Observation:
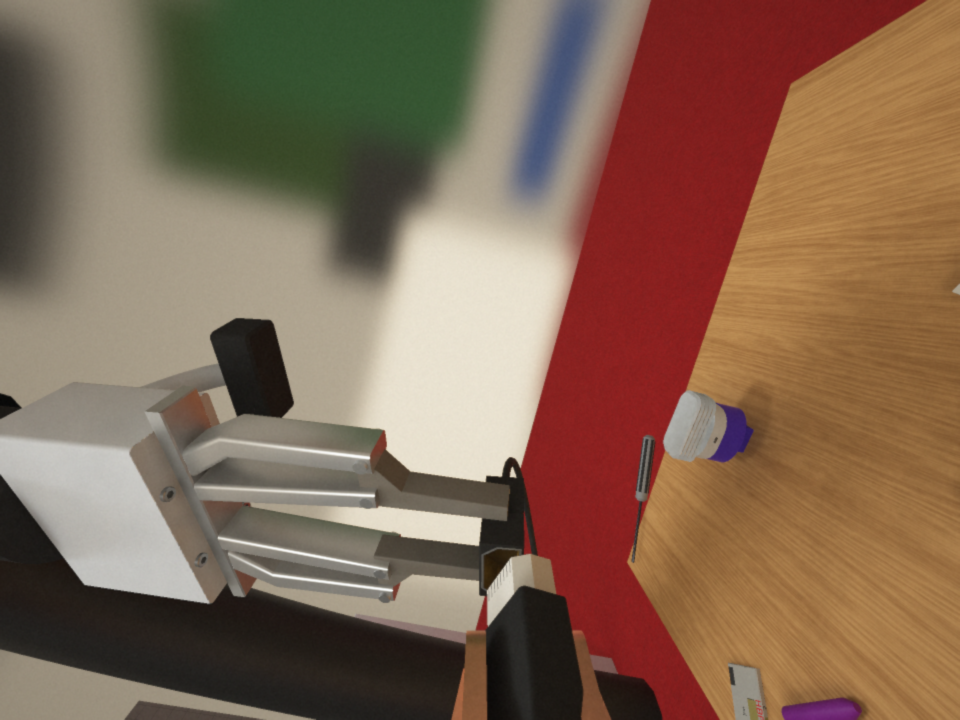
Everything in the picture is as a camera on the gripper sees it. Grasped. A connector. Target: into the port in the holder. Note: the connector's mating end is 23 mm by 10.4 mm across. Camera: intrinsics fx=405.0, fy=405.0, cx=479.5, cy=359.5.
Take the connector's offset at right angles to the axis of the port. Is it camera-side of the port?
Yes.
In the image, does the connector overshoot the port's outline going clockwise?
Yes.
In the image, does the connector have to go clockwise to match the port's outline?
No.
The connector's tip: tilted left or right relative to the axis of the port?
Left
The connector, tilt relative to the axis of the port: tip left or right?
Left
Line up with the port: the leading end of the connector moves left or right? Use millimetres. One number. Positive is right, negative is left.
-4.4
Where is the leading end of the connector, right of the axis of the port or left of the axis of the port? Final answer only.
Right
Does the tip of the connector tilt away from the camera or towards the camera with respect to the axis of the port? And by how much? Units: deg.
Away, 1 degree
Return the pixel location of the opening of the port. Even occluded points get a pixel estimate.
(500, 573)
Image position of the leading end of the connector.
(515, 578)
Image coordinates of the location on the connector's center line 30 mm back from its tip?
(525, 706)
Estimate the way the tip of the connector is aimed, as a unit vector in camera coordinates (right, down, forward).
[0.00, -0.47, 0.88]
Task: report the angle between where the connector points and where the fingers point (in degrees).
0 degrees
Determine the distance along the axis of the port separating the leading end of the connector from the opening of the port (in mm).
7.9 mm
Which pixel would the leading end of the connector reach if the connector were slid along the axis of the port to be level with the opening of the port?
(515, 553)
